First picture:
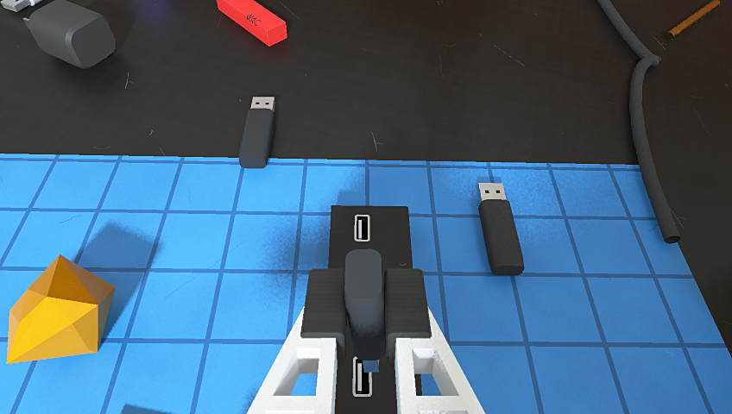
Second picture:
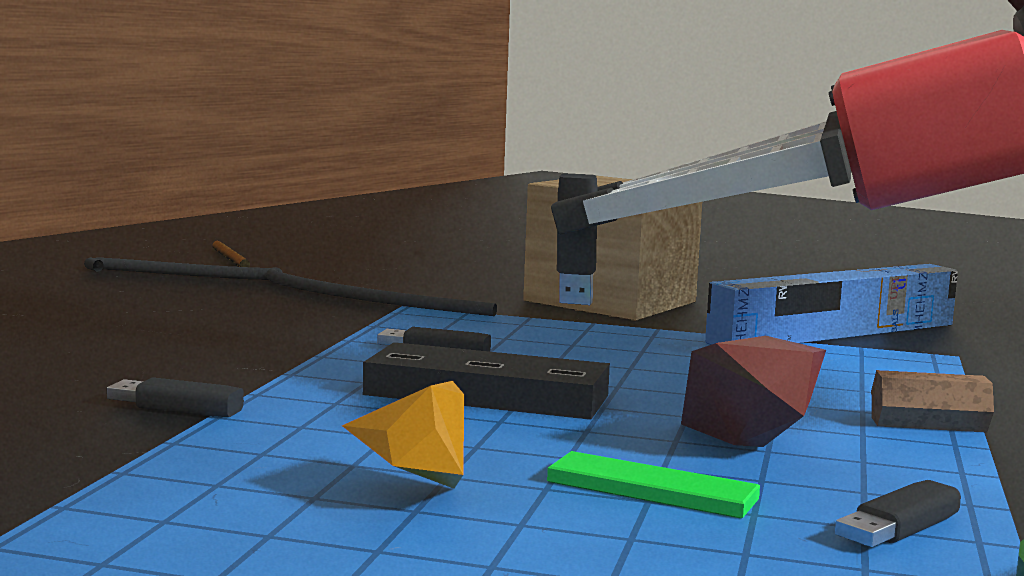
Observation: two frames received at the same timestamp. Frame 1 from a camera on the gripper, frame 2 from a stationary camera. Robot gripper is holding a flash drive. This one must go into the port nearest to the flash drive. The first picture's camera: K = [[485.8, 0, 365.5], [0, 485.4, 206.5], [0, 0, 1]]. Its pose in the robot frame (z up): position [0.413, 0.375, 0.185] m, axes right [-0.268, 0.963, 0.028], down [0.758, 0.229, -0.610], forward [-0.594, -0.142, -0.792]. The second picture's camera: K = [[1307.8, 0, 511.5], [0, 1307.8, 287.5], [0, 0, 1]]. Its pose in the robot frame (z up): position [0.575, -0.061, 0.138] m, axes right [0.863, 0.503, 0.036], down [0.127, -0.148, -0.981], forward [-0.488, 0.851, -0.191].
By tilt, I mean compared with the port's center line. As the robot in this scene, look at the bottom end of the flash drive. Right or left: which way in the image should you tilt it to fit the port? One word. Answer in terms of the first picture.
left
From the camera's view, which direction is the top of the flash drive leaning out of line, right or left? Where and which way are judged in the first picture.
Left
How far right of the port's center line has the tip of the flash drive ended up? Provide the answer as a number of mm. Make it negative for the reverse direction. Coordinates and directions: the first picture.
2
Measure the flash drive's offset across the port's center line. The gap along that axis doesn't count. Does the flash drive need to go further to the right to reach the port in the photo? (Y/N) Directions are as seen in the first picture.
N
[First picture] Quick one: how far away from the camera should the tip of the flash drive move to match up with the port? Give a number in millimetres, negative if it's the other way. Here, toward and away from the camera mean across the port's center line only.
2
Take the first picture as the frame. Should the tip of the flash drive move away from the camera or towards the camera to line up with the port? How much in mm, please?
2 mm away
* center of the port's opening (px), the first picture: x=362, y=376
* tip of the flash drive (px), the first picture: x=371, y=353
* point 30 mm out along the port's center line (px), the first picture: x=364, y=343
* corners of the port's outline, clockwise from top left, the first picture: x=355, y=358, x=369, y=359, x=369, y=394, x=355, y=394
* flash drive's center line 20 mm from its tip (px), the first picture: x=368, y=325
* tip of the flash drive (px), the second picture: x=575, y=302
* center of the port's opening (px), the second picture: x=566, y=372
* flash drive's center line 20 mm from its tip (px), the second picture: x=576, y=250
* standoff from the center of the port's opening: 27 mm
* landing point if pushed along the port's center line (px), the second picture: x=572, y=371
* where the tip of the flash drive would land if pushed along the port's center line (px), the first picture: x=368, y=381
